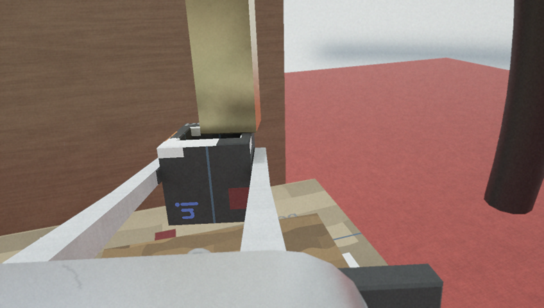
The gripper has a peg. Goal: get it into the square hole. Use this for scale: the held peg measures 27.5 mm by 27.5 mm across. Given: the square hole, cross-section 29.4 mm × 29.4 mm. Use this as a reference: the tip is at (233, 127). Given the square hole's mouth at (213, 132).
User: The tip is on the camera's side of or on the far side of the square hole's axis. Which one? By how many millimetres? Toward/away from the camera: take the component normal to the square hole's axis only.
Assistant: Can't tell exactly from this view: somewhere between 4 mm to the camera's side and 7 mm to the far side. A closer look or another angle would help.

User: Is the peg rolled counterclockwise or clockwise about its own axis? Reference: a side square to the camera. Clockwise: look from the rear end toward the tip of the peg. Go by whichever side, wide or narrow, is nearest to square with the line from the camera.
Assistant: clockwise
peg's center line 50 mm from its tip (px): (224, 25)
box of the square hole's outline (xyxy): [177, 124, 243, 140]
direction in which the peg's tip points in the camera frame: [0.04, 0.95, 0.30]

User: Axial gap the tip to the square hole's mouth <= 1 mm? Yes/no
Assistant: yes
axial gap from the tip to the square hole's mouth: 1 mm
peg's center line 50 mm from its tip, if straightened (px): (224, 26)
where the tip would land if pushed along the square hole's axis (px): (233, 128)
